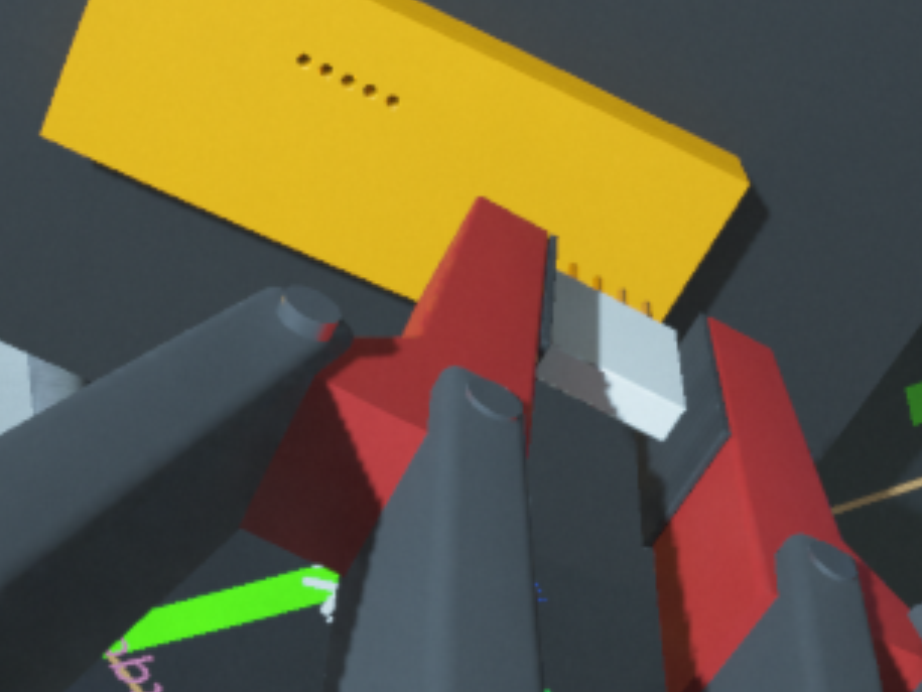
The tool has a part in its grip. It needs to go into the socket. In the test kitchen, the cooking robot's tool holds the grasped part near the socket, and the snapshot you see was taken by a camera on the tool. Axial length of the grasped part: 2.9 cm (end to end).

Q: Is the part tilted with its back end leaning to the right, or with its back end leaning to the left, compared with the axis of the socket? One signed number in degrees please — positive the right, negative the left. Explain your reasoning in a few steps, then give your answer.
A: Leading end at (597, 280)
20 mm back along its center line: (598, 351)
If it were straight, that would be at (611, 367)
The difference has a component of 15.0 px to the left
At about 9.0 px/mm, that's 15.0 / 9.0 = 1.7 mm
Its back end leans asin(1.7 / 20) = 5° that way, so its leading end points to the right
=> -5
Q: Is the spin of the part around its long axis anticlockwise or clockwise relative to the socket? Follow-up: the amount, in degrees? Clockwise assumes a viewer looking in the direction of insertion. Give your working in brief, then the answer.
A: Across its leading end, its midline runs from (543, 252) to (650, 308)
Matched to the socket, that would run from (543, 253) to (651, 307)
So it's rolled about 1° clockwise
=> 1 deg clockwise
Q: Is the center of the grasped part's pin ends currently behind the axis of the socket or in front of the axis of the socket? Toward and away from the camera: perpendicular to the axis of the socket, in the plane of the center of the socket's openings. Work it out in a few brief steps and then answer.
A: Leading end at (597, 280), socket at (348, 81)
Gap along the axis ≈ 31.3 mm
Pushed straight in, it lands at (580, 177)
Its miss has a component of 85.6 px away from the viewer
Scale that way ≈ 6.46 px/mm
Offset = 85.6 / 6.46 = 13.3 mm
=> Behind
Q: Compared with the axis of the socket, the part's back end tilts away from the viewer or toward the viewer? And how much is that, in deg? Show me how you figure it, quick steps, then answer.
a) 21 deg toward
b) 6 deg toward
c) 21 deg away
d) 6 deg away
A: Leading end at (597, 280)
20 mm back along its center line: (598, 351)
If it were straight, that would be at (611, 367)
The difference has a component of 15.2 px toward the viewer
At about 7.67 px/mm, that's 15.2 / 7.67 = 2.0 mm
Its back end leans asin(2.0 / 20) = 6° that way, so its leading end points away from the viewer
=> b
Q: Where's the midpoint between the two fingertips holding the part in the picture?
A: (597, 328)
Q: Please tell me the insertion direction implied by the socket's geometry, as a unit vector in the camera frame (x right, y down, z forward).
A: [-0.14, -0.47, 0.87]
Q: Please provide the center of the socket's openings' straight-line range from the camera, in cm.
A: 17.9 cm
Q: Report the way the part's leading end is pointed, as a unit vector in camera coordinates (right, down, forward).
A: [-0.06, -0.38, 0.92]
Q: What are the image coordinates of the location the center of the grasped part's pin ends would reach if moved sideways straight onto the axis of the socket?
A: (321, 171)
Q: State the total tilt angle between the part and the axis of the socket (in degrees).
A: 7
